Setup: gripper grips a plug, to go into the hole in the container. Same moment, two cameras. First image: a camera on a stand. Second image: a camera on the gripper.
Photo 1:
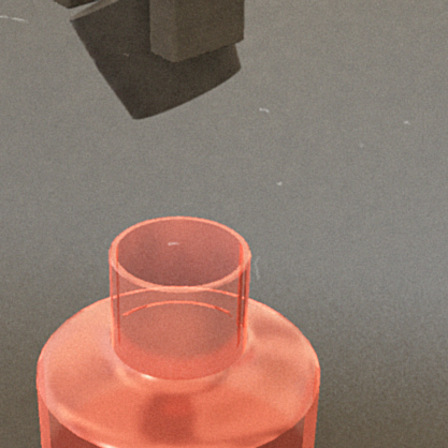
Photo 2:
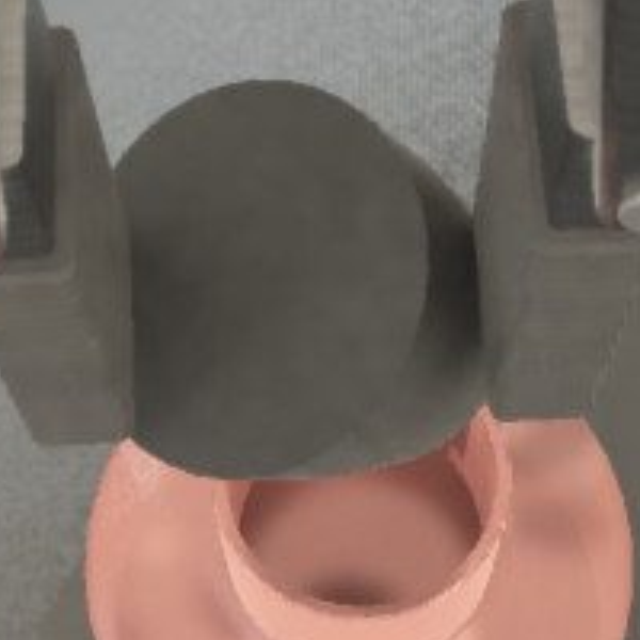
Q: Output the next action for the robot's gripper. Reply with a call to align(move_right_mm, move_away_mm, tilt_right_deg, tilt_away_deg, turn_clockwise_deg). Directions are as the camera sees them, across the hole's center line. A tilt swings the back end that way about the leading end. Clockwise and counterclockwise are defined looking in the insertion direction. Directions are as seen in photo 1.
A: align(-1.1, 0.5, 26, -15, 0)

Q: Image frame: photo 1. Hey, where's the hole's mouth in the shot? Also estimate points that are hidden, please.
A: (179, 251)

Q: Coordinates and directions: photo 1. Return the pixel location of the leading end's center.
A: (186, 92)

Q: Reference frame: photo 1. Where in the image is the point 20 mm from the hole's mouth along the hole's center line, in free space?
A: (180, 175)

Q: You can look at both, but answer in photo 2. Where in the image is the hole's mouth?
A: (361, 473)

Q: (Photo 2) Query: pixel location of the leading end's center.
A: (377, 321)

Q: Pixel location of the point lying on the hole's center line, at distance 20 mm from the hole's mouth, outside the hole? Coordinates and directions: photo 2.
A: (363, 409)

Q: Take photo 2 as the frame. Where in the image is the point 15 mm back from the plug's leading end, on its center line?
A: (296, 294)

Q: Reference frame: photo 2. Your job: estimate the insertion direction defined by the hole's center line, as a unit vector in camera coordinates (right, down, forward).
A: [0.05, 0.29, 0.96]

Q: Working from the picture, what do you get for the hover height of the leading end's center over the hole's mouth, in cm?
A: 4.04 cm

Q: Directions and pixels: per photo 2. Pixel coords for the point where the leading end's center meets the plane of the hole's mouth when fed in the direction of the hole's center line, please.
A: (371, 468)

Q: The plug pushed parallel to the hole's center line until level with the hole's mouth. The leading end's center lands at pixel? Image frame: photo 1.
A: (184, 252)
